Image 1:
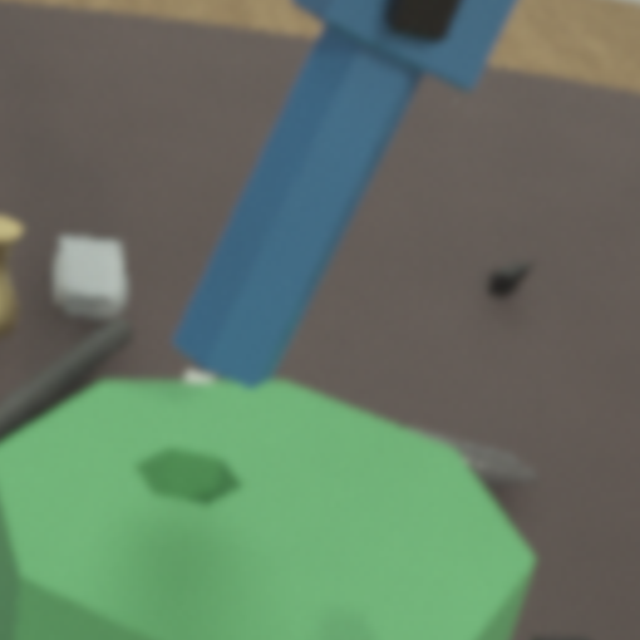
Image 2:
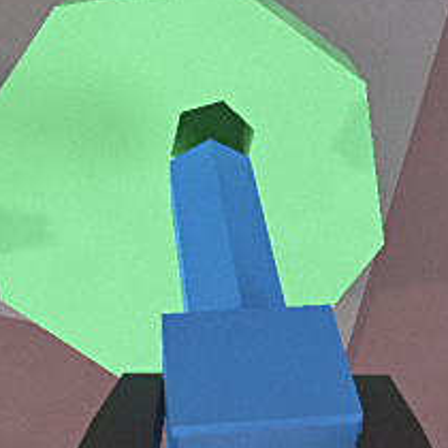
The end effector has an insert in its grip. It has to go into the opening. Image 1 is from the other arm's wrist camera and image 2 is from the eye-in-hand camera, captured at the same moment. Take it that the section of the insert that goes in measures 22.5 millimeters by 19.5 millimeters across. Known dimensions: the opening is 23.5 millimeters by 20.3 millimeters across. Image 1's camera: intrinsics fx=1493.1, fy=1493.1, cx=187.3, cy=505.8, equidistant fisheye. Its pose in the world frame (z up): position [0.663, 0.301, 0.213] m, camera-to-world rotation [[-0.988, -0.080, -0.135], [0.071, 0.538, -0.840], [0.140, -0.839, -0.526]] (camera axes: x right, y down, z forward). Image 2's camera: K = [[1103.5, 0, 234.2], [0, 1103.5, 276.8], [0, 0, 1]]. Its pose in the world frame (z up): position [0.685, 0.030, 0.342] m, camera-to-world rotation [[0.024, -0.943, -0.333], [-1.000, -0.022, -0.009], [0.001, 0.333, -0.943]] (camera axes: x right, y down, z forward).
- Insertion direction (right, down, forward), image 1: [-0.14, 0.84, 0.53]
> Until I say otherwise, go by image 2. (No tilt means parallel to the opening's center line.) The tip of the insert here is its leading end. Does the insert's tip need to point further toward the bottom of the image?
Yes
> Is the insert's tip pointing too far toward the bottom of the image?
No
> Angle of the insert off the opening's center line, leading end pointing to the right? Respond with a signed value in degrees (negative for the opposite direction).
-6
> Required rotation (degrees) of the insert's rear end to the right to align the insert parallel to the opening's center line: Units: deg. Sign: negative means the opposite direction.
-6
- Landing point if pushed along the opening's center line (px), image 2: (211, 152)
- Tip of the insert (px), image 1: (220, 363)
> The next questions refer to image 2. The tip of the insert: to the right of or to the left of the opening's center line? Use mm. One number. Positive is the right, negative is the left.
-0.3
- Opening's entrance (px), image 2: (212, 142)
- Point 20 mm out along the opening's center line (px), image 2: (211, 160)
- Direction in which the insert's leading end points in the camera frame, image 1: [-0.41, 0.84, 0.36]
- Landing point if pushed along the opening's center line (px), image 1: (201, 477)
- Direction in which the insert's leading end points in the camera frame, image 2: [-0.11, -0.59, 0.80]
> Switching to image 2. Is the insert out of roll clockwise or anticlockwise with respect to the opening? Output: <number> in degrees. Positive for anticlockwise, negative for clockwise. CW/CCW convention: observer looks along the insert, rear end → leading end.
+14
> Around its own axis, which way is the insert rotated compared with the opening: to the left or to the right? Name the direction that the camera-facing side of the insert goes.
Left
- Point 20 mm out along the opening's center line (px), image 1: (202, 391)
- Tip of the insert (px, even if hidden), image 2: (209, 177)
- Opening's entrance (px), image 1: (188, 475)
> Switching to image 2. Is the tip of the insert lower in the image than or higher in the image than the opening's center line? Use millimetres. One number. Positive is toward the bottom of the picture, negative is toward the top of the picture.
+2.8
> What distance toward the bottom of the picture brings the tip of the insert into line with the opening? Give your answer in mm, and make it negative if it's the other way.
-2.8
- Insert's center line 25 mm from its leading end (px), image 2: (220, 235)
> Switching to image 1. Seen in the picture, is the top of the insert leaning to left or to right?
right
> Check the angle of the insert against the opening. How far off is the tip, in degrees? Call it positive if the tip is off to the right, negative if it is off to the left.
-16°
